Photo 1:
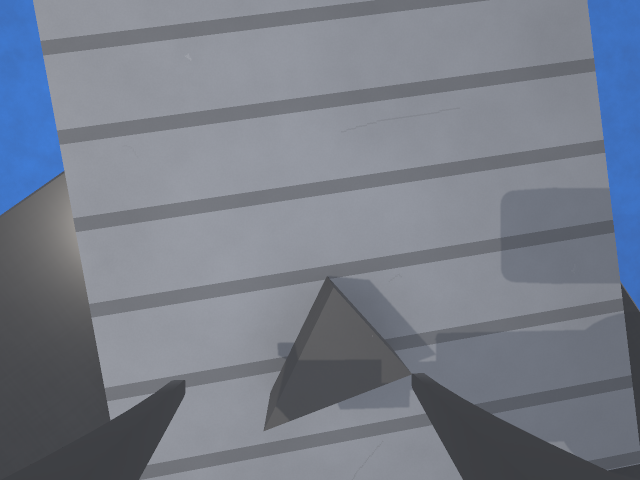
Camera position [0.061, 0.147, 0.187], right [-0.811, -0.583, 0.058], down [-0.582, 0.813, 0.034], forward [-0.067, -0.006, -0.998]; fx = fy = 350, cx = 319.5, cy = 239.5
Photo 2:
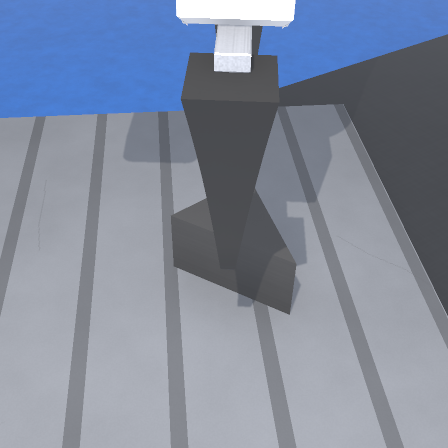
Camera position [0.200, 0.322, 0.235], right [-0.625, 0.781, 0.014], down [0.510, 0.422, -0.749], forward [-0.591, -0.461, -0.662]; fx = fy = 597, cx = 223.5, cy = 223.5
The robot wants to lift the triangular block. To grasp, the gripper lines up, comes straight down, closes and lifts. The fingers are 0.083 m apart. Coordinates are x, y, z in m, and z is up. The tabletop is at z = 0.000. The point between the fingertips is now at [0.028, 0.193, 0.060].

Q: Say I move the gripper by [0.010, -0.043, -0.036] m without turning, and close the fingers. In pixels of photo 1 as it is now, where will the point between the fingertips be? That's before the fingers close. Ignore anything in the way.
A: [336, 263]

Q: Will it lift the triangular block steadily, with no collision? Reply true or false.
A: false
